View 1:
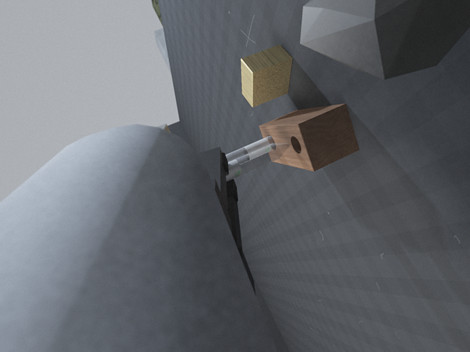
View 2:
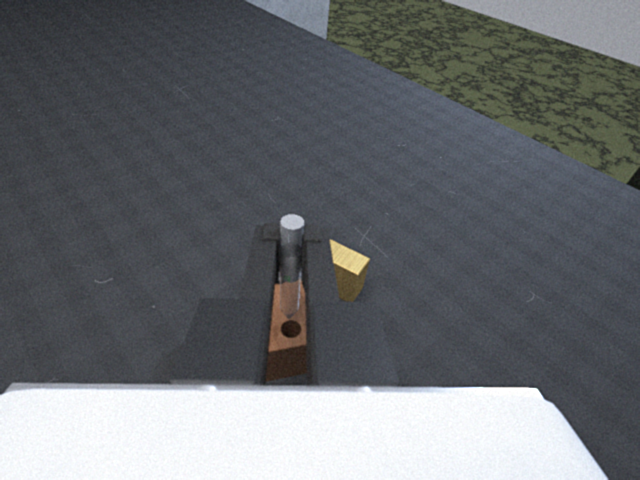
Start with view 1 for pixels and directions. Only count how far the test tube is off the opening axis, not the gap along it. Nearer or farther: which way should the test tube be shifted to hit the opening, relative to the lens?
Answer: Nearer
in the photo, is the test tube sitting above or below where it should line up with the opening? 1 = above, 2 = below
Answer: 1
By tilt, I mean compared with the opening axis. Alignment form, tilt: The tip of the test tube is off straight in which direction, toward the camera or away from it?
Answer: The tip is off straight by 2.0° toward the camera.
